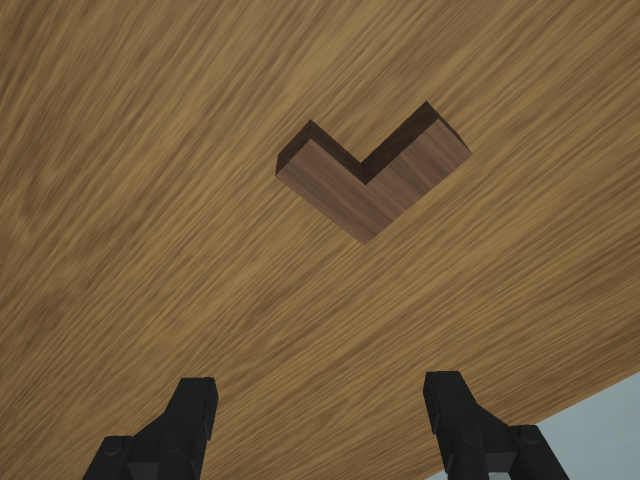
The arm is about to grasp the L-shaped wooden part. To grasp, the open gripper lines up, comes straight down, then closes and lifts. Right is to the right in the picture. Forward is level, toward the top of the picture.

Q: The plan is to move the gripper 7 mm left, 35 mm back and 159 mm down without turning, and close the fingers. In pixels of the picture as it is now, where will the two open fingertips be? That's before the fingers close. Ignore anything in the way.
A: [255, 211] and [353, 208]

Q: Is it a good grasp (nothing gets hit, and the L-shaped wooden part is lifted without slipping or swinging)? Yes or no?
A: No

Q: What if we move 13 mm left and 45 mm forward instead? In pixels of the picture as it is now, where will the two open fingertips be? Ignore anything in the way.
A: [137, 269] and [396, 263]

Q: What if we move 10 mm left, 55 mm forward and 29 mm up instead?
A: [87, 329] and [443, 320]
